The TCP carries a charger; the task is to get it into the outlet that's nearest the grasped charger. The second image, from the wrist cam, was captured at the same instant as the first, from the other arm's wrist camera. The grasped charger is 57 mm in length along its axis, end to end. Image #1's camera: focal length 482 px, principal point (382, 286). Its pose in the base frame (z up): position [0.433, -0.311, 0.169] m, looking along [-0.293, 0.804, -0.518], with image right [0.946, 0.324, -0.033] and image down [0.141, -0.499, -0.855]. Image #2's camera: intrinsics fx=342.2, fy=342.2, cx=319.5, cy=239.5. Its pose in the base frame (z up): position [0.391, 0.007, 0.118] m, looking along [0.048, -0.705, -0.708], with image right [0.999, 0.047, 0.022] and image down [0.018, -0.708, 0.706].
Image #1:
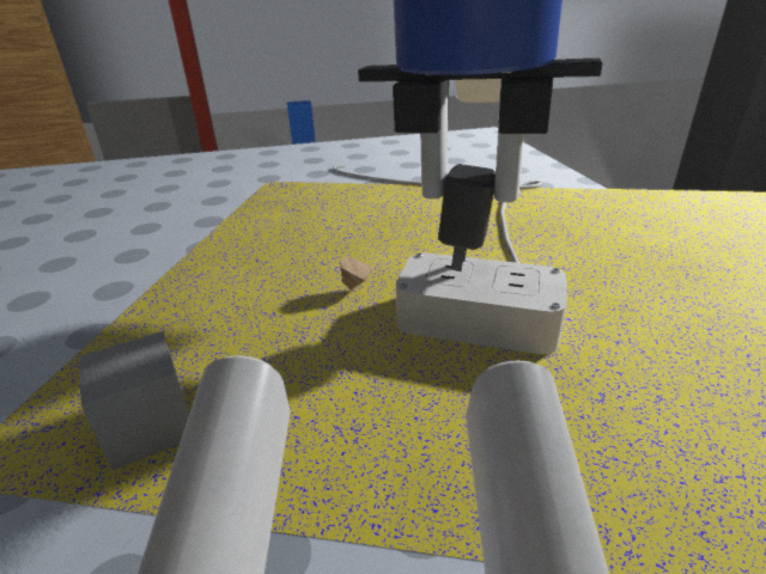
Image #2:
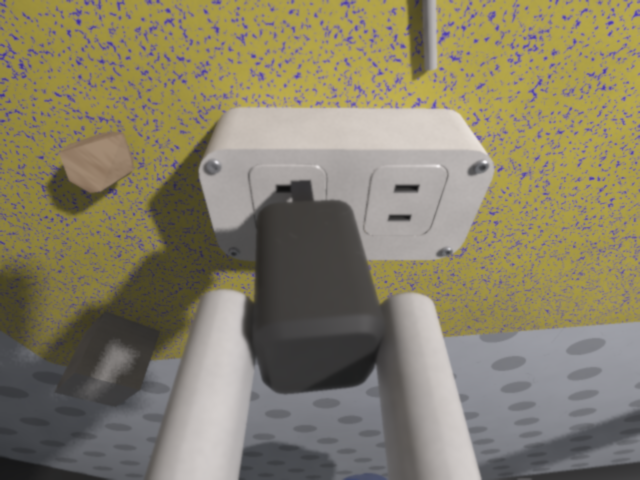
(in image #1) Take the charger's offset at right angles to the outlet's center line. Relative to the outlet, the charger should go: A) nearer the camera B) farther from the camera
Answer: A
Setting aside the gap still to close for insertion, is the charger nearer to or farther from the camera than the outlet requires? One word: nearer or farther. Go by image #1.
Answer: farther
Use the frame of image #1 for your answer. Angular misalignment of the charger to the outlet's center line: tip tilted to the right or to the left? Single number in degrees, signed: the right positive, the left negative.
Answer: -5
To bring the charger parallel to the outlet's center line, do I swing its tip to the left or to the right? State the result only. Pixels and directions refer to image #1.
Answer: Right
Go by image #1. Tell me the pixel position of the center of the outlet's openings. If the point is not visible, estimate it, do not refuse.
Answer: (449, 271)
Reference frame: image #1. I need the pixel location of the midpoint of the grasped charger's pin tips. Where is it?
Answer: (457, 265)
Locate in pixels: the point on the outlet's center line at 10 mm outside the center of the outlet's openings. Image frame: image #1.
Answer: (450, 256)
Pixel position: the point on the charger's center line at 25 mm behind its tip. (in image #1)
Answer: (463, 227)
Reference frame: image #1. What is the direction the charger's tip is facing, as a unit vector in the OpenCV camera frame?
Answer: [-0.05, 0.85, 0.53]
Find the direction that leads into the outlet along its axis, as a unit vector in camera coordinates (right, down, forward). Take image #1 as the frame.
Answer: [0.03, 0.85, 0.52]
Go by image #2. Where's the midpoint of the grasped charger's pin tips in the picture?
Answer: (301, 198)
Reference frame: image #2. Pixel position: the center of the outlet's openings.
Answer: (289, 204)
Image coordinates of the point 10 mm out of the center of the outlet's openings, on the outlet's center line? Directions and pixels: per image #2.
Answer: (287, 224)
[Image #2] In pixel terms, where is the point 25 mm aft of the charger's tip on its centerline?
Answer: (307, 254)
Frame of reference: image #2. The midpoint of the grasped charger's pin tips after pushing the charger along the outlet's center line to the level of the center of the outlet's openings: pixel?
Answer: (301, 193)
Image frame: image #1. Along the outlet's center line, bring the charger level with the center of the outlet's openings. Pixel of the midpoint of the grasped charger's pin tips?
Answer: (457, 269)
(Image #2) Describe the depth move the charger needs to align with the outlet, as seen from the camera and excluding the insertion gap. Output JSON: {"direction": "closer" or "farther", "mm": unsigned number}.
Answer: {"direction": "farther", "mm": 5}
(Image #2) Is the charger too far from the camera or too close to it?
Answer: Too close to the camera, by 5 mm.
